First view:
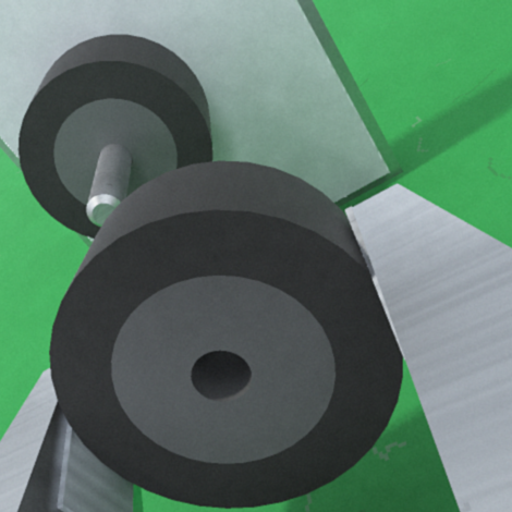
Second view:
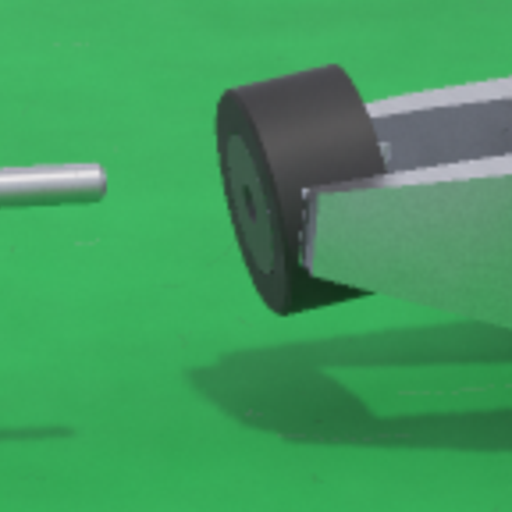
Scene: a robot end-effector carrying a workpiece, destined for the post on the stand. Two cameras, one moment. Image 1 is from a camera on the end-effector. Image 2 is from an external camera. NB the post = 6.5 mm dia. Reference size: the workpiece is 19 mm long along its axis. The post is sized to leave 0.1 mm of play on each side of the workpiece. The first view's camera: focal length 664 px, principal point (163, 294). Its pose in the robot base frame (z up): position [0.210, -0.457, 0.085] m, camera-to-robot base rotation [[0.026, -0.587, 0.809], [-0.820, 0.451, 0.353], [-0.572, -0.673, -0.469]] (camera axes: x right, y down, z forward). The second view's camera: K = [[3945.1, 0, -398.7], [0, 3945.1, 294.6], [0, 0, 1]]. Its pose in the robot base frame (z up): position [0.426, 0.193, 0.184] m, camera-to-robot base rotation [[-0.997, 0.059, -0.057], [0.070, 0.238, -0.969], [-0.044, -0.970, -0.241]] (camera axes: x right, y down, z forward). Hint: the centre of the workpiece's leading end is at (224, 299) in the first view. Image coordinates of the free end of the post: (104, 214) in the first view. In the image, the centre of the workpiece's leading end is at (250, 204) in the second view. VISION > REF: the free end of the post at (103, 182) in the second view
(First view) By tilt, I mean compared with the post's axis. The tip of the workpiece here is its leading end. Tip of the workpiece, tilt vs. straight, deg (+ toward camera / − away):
-9°
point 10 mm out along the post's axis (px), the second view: (166, 178)

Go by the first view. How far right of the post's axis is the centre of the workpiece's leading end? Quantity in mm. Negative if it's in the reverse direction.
+18.9

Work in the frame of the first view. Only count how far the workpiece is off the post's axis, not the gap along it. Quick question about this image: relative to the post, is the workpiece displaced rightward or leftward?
It's displaced rightward.
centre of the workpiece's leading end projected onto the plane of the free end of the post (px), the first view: (217, 202)
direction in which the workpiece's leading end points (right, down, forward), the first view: [0.10, -0.45, 0.89]
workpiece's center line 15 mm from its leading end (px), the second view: (337, 182)
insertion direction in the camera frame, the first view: [0.03, -0.59, 0.81]

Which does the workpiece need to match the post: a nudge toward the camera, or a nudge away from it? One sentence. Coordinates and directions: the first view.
It needs a nudge away from the camera.
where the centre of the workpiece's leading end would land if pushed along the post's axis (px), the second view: (84, 213)

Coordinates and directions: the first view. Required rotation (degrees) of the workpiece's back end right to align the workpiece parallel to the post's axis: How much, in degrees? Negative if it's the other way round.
+5
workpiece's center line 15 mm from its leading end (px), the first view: (222, 358)
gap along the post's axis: 27.5 mm
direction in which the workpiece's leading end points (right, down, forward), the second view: [-0.97, 0.24, -0.04]
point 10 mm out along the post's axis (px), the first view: (98, 245)

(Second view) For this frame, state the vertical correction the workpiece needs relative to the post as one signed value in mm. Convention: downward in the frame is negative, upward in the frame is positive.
+4.9 mm

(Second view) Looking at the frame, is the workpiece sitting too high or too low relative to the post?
Too low
